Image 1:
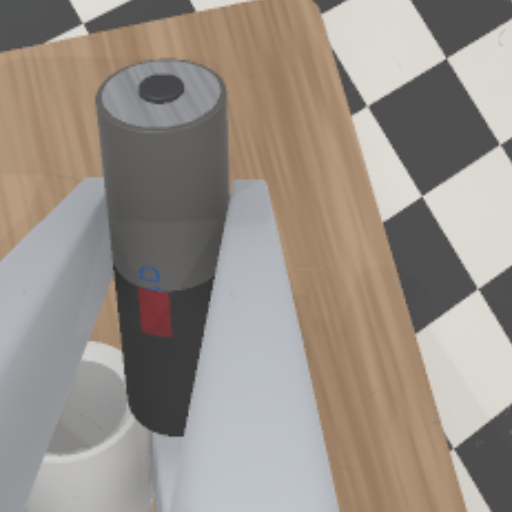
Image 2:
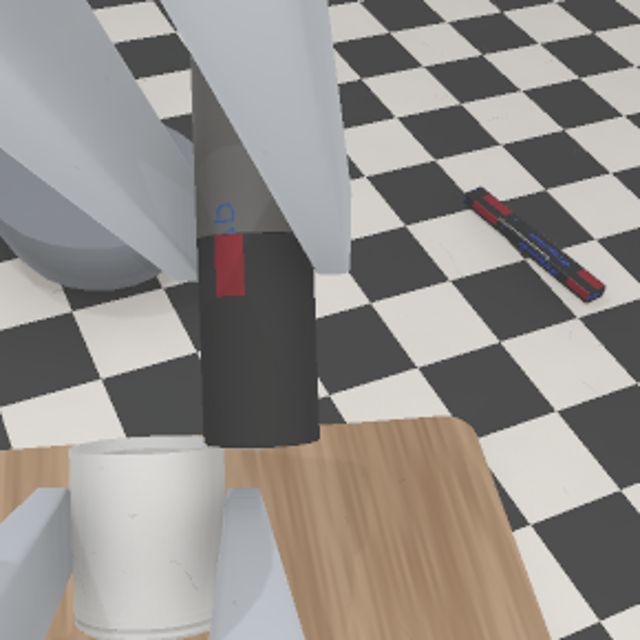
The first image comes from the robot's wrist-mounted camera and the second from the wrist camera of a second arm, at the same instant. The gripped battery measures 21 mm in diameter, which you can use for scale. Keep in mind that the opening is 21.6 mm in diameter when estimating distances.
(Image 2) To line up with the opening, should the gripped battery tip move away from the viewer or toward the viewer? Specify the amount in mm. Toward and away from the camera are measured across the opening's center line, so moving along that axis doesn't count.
4.8 mm away
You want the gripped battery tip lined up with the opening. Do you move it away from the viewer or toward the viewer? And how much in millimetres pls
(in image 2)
4.8 mm away
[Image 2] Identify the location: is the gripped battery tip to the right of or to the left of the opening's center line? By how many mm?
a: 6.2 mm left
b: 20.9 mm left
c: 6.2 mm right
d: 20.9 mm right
d
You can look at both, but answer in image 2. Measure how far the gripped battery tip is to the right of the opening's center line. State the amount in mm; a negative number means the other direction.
20.9
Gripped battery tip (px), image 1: (181, 391)
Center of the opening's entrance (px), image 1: (70, 397)
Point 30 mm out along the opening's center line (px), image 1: (53, 283)
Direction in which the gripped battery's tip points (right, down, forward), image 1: [0.00, 0.88, 0.48]
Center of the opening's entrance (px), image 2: (146, 444)
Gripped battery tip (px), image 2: (261, 442)
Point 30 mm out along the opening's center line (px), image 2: (141, 281)
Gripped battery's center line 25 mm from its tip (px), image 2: (257, 303)
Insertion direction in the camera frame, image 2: [0.03, 1.00, 0.01]
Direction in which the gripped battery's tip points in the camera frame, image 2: [0.03, 1.00, 0.01]
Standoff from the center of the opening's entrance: 0.2 mm
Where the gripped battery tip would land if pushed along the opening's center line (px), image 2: (261, 442)
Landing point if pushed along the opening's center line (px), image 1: (181, 391)
